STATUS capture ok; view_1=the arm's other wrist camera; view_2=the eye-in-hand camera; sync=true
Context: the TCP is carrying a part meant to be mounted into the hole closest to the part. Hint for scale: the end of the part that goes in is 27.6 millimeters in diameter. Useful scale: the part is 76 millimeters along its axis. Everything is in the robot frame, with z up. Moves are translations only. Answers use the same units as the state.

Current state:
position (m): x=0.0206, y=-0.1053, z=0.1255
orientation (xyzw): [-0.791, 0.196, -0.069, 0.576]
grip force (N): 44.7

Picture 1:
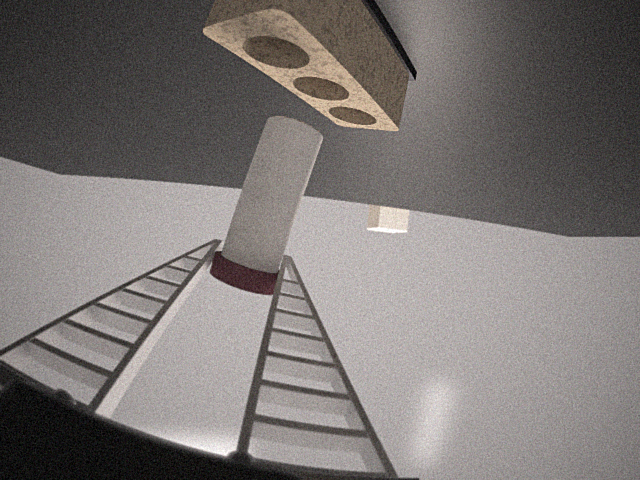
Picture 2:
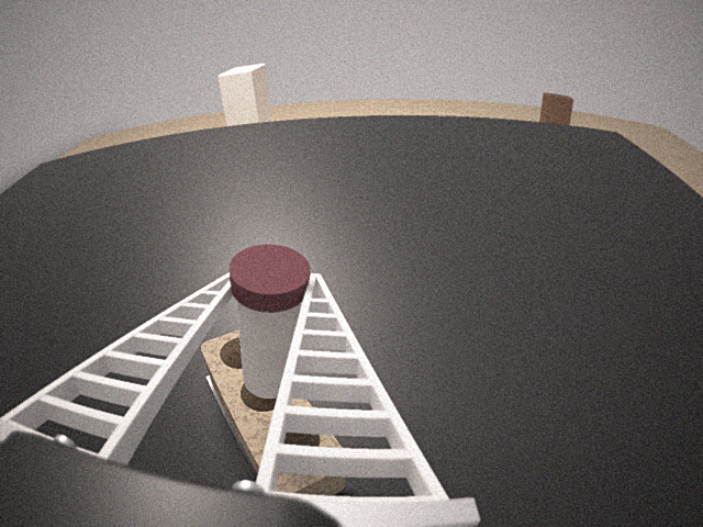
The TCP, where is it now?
x=0.0206, y=-0.1053, z=0.1255
